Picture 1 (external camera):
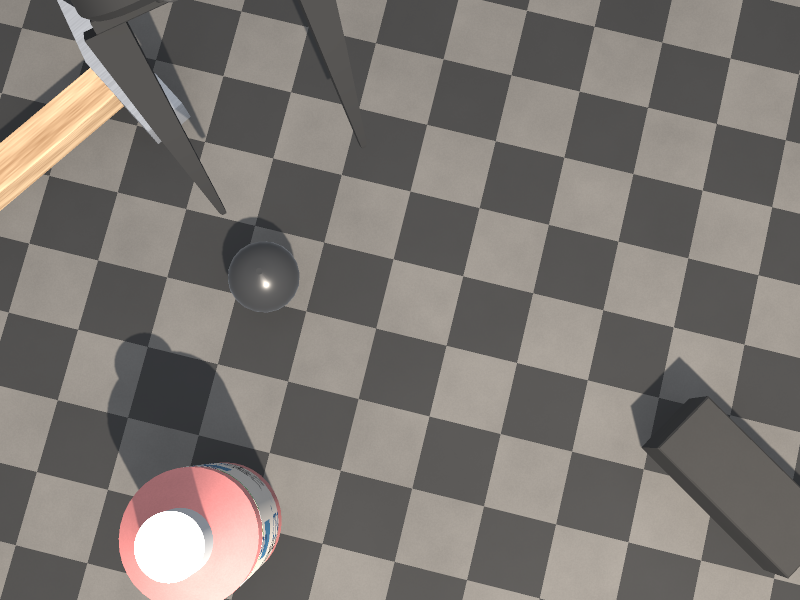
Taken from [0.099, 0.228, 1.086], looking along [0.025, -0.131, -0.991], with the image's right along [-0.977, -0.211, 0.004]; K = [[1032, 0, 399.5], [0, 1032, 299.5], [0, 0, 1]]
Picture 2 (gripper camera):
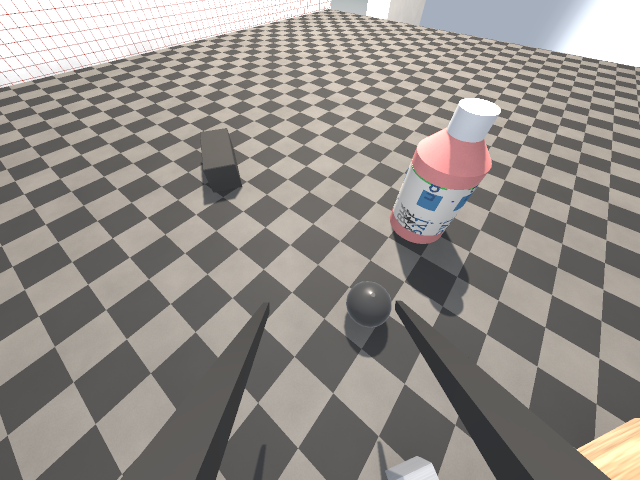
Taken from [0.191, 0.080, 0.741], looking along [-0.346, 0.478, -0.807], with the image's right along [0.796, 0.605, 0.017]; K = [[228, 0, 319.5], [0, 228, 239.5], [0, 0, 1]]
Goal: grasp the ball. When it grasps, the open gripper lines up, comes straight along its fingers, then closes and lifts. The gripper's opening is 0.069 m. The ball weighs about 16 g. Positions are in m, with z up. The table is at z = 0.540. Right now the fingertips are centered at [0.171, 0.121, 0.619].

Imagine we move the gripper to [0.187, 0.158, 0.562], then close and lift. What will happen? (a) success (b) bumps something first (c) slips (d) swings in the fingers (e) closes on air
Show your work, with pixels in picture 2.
Open fingertips: [329, 307] and [414, 306]
Their height above the table: 0.022 m
Way in: clear.
The fingers overlap it by 0.013 m from their tips.
Width at the pads: 0.034 m
Once gripped, the pads press on it about 15° from head-on.
Weight: about 16 g
Center of mass: [368, 303]
The pads can hold that.
Answer: a

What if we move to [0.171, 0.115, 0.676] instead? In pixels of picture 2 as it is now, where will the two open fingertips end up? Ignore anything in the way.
[230, 258] and [435, 256]

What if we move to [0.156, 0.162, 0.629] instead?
[297, 234] and [408, 234]

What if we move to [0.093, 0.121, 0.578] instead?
[208, 267] and [294, 266]

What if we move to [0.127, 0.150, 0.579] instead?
[264, 264] and [349, 263]

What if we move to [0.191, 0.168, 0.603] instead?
[345, 278] and [446, 277]

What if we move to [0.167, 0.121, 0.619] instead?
[264, 302] and [389, 300]

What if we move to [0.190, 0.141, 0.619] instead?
[320, 298] and [442, 297]

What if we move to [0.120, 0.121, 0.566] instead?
[234, 292] and [319, 291]
